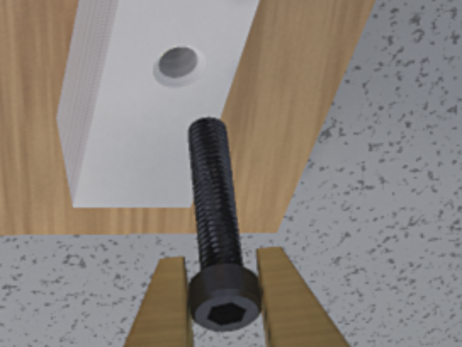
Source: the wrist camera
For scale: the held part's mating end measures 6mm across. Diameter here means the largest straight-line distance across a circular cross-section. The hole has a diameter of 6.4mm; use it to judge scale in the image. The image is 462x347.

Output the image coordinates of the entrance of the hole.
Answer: (179, 67)
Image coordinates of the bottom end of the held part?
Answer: (207, 129)
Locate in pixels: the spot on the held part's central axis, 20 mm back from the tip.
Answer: (218, 234)
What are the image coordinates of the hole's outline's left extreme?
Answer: (160, 73)
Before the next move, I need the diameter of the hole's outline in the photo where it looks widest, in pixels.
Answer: 41
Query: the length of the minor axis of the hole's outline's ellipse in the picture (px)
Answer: 30
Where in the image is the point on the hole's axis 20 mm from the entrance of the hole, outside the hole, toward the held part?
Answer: (207, 156)
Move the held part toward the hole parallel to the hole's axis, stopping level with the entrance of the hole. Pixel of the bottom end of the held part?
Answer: (186, 65)
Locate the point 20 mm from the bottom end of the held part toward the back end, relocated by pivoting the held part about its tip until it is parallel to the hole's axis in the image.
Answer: (239, 231)
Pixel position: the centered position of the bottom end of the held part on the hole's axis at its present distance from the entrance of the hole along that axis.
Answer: (199, 131)
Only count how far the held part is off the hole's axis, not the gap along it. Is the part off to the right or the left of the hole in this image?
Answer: The right
